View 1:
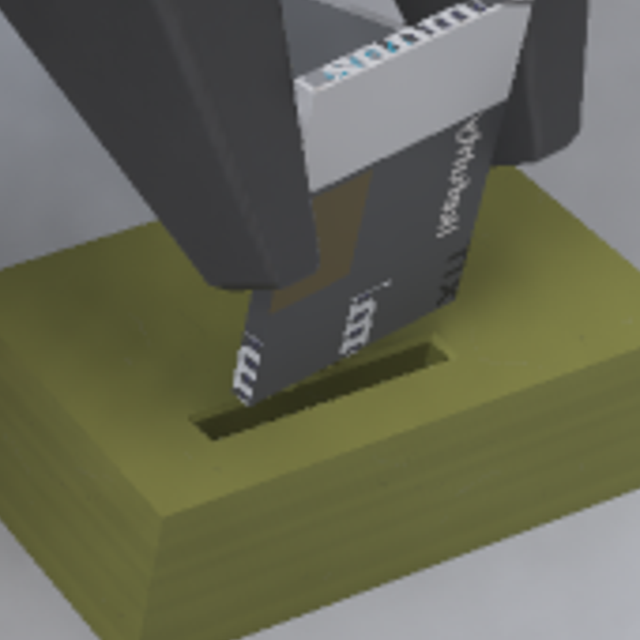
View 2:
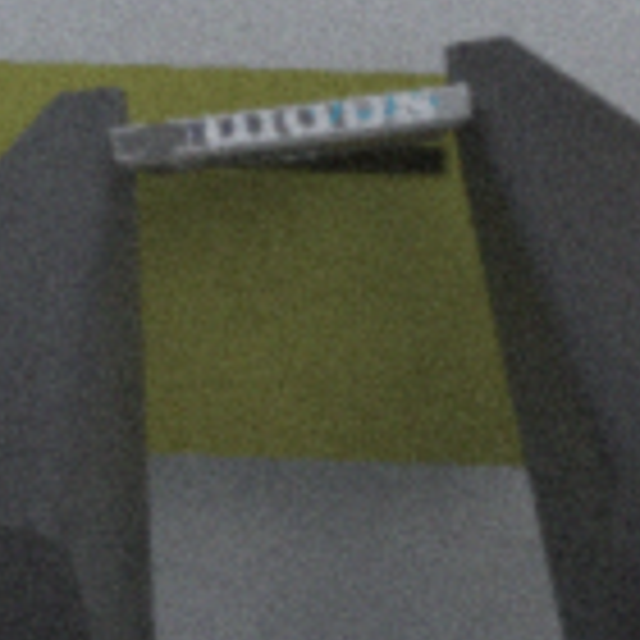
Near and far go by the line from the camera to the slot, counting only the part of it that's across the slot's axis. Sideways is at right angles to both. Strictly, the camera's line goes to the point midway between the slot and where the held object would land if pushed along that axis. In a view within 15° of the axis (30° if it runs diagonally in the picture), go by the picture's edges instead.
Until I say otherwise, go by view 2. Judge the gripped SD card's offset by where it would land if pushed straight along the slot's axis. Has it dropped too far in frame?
No
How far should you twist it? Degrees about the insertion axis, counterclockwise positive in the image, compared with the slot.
-9
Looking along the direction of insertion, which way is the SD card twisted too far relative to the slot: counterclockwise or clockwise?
counterclockwise
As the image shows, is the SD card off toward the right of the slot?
No
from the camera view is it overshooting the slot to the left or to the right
to the left
